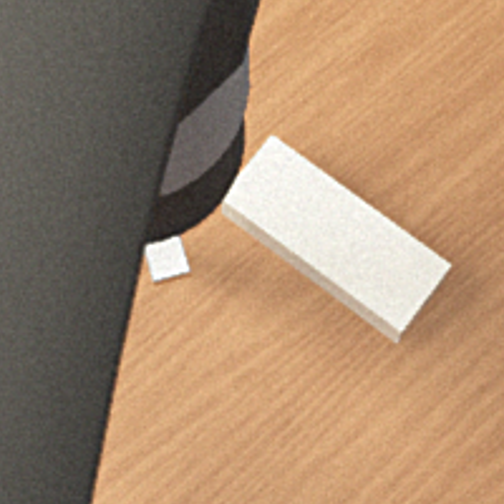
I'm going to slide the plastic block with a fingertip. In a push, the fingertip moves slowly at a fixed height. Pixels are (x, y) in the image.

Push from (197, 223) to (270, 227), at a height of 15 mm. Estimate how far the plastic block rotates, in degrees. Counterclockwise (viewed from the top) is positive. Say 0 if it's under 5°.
-9
